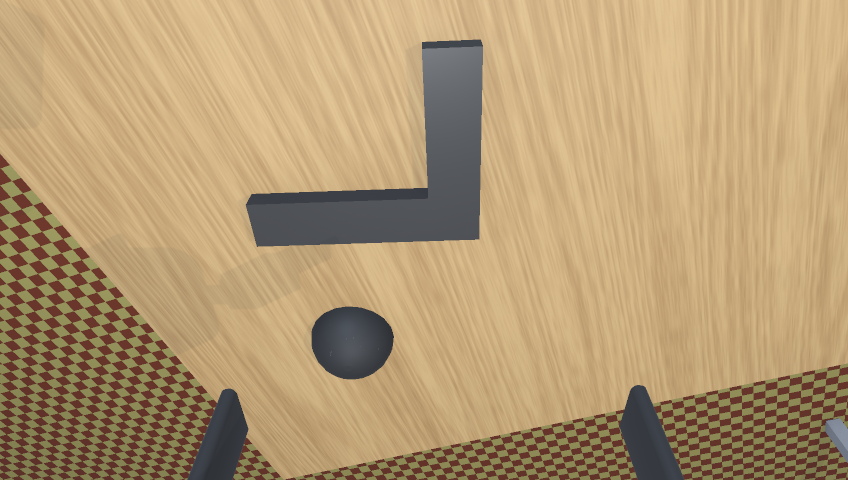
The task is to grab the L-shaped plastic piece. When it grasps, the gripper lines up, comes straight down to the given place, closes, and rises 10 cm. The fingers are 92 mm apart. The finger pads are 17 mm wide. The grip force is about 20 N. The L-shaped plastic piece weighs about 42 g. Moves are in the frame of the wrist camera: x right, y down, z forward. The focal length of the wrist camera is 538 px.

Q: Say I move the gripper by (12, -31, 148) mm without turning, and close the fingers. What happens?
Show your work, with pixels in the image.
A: Open fingertips: (363, 260) and (541, 258)
Their height above the table: 7 mm
Way in: clear.
Between the pads: nothing. They close 5 mm to the side of it.
Answer: The fingers miss it, and close on air.

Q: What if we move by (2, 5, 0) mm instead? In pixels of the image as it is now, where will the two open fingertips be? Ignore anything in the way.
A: (252, 430) and (633, 427)

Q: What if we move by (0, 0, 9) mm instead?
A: (255, 398) and (610, 395)

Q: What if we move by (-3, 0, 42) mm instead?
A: (277, 368) and (564, 365)

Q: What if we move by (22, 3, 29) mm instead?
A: (349, 389) and (660, 386)
